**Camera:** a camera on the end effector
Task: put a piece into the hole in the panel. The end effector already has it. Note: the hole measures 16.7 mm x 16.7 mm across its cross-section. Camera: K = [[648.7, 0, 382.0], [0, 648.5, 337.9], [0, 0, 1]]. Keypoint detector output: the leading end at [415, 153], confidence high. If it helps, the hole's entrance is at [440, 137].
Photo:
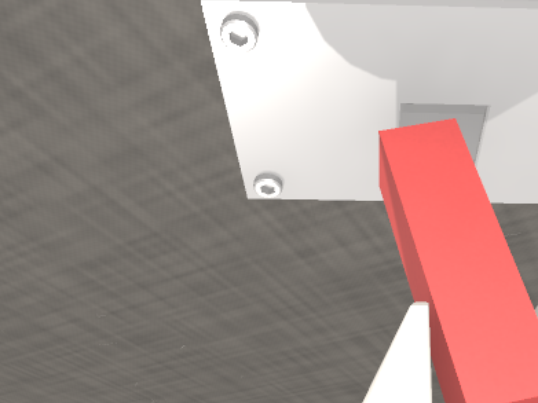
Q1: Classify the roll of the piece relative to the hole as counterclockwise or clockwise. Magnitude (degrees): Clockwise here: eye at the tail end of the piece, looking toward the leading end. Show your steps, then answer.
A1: Across its leading end, its midline runs from [379, 160] to [452, 147]
Matched to the hole, that would run from [379, 159] to [451, 148]
So it's rolled about 2° counterclockwise
=> 2 degrees counterclockwise

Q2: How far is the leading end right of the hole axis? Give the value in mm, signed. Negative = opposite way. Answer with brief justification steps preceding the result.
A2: Leading end at [415, 153], hole at [440, 137]
Gap along the axis ≈ 8.5 mm
Pushed straight in, it lands at [414, 122]
Its miss has a component of 25.4 px left
Scale that way ≈ 4.93 px/mm
Offset = 25.4 / 4.93 = 5.2 mm
=> -5.2

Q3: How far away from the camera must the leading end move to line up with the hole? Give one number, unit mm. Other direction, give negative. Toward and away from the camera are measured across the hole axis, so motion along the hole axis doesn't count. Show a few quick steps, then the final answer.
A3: Leading end at [415, 153], hole at [440, 137]
Gap along the axis ≈ 8.5 mm
Pushed straight in, it lands at [414, 122]
Its miss has a component of 17.3 px towards the camera
Scale that way ≈ 3.67 px/mm
Offset = 17.3 / 3.67 = 4.7 mm
=> 4.7

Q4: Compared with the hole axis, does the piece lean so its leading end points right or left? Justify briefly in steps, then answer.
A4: Leading end at [415, 153]
50 mm back along its center line: [495, 378]
If it were straight, that would be at [423, 391]
The difference has a component of 72.4 px right
At about 6.37 px/mm, that's 72.4 / 6.37 = 11.4 mm
Its tail end leans asin(11.4 / 50) = 13° that way, so its leading end points left
=> left

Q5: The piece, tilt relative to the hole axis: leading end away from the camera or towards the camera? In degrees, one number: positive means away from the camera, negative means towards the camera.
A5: 1

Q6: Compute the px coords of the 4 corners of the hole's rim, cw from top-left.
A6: [402, 105], [488, 106], [474, 166], [398, 165]

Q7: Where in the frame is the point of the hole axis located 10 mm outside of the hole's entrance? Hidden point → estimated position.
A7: [442, 174]

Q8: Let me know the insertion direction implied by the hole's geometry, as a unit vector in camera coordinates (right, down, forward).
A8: [0.00, -0.89, 0.46]

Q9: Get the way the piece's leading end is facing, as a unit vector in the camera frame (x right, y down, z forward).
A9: [-0.22, -0.85, 0.48]
